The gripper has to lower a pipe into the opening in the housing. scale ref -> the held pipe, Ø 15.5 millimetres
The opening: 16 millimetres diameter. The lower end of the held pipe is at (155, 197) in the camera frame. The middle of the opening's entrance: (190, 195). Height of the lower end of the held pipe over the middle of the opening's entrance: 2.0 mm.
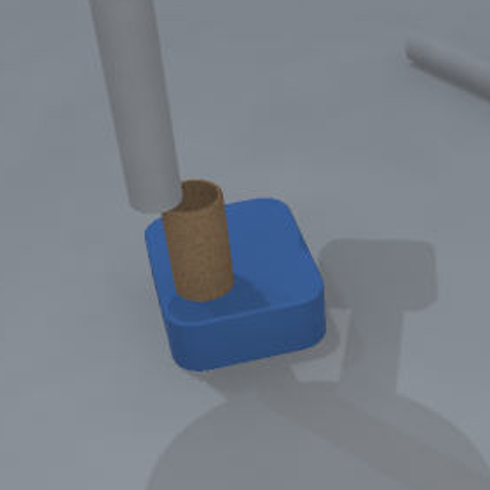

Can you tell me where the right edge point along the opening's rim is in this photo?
(217, 191)
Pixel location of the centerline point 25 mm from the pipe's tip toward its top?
(142, 120)
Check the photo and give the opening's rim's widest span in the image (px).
55
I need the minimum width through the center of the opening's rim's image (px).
29
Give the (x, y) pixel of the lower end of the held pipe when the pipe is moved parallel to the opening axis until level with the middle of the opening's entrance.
(156, 203)
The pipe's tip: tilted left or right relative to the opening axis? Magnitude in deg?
1° left
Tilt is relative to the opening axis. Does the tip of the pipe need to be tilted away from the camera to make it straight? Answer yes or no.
no
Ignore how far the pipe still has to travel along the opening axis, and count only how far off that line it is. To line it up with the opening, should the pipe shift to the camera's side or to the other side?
the other side
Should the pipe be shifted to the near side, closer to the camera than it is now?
No
